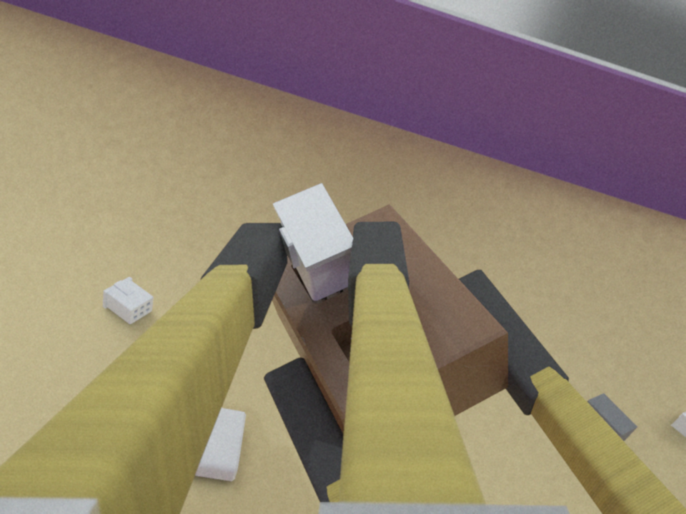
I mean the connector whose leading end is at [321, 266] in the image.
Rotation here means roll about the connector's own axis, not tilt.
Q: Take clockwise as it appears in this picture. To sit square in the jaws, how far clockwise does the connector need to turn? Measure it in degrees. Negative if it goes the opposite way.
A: 27

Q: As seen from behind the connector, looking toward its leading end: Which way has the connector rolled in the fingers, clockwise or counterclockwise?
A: counterclockwise

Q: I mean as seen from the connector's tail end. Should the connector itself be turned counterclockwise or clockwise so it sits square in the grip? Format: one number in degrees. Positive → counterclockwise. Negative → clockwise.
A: -27

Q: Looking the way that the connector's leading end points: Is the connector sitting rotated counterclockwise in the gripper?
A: yes
